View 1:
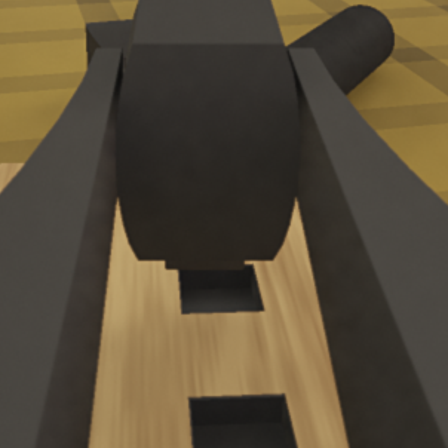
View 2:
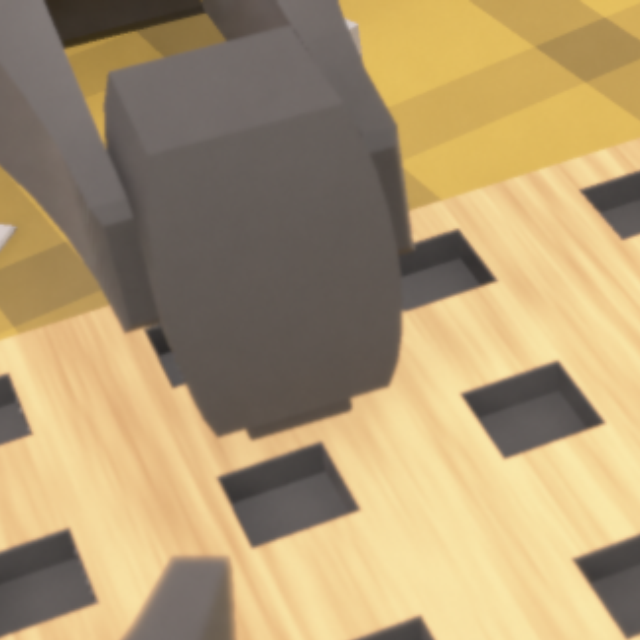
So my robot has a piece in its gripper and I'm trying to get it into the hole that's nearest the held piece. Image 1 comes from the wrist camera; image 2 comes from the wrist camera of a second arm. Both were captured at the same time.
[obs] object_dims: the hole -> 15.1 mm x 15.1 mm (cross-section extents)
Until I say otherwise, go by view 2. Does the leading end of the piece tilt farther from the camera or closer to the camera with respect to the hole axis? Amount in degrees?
4 degrees closer
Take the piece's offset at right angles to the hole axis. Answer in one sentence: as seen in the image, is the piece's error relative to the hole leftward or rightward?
Its error is rightward.
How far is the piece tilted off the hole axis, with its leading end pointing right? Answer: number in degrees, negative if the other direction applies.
1
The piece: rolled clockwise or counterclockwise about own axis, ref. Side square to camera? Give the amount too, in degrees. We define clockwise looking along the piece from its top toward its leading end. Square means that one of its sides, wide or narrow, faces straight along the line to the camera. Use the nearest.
9 degrees counterclockwise
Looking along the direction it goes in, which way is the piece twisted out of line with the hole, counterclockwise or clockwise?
It's twisted 3° clockwise out of line.
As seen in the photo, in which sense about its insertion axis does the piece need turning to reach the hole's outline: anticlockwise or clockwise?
anticlockwise
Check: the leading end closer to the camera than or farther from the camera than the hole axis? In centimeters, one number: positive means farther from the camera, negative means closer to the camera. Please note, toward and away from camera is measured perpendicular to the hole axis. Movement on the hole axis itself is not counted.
0.5
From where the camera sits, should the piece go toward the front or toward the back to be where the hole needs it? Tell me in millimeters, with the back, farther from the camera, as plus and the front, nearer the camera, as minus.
-5 mm
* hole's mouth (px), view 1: (219, 287)
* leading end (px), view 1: (203, 246)
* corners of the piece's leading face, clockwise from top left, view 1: (167, 224), (237, 225), (242, 269), (166, 269)
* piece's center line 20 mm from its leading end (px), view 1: (204, 152)
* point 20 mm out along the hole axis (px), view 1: (220, 196)
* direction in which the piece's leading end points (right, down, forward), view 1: [0.00, 0.92, 0.39]
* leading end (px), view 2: (287, 398)
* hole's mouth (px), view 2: (287, 493)
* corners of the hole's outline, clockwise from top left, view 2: (218, 477), (320, 442), (358, 509), (253, 546)
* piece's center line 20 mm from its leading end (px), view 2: (261, 271)
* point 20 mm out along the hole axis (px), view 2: (264, 381)
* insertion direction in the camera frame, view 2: [0.08, 0.69, 0.72]
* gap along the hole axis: 1.2 cm
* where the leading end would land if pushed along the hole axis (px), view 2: (301, 465)
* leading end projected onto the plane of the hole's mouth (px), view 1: (202, 302)
